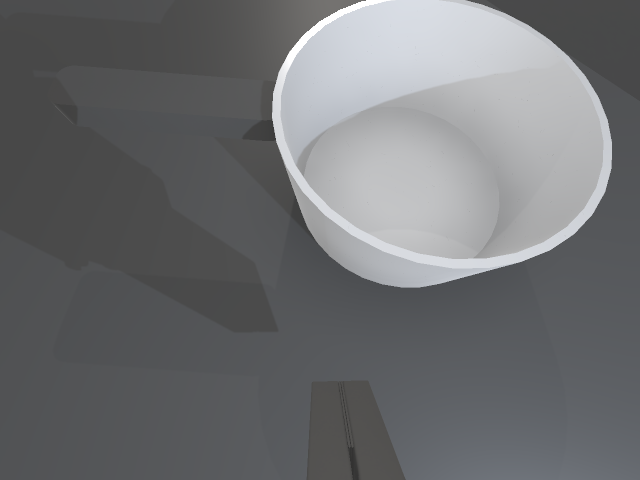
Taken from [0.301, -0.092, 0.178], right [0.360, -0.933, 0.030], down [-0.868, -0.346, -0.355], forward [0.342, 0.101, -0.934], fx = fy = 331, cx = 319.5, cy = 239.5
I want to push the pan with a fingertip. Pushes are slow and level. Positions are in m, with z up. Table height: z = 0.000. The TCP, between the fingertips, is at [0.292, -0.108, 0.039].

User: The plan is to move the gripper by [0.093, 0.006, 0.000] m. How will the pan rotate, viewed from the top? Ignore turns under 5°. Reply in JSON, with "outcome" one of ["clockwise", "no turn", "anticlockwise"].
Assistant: {"outcome": "no turn"}

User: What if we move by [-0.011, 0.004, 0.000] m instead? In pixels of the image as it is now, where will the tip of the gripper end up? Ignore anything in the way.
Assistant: [320, 434]

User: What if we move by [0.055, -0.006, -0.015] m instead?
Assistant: [388, 289]
